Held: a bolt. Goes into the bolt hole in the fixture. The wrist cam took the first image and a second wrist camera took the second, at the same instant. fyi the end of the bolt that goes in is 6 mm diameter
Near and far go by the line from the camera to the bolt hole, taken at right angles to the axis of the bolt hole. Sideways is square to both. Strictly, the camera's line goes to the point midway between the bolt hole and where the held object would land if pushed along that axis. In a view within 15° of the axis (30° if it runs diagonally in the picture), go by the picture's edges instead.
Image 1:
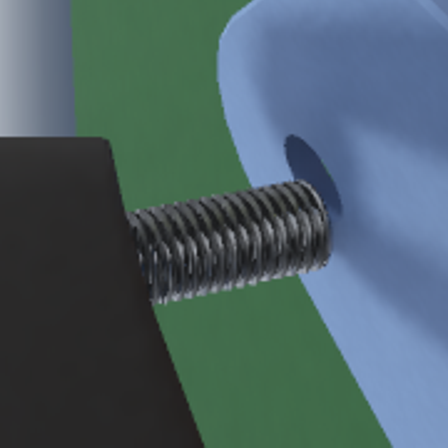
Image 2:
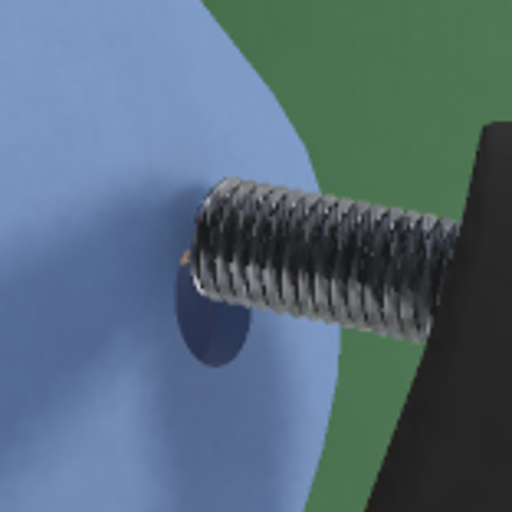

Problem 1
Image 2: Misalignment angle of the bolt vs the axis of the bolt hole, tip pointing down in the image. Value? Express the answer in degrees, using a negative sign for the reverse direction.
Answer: -18
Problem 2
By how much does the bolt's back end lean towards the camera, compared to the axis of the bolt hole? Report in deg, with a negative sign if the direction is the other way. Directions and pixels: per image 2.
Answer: -7
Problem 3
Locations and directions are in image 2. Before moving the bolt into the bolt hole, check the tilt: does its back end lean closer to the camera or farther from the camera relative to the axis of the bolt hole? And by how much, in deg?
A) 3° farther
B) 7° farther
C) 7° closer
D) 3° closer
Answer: B
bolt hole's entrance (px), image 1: x=312, y=178
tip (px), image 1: x=310, y=223
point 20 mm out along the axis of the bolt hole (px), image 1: x=64, y=333
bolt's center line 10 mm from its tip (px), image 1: x=182, y=249
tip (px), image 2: x=216, y=236
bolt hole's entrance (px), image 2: x=214, y=299
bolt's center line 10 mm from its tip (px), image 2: x=386, y=270
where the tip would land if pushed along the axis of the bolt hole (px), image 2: x=200, y=239
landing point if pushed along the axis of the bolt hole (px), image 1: x=322, y=216
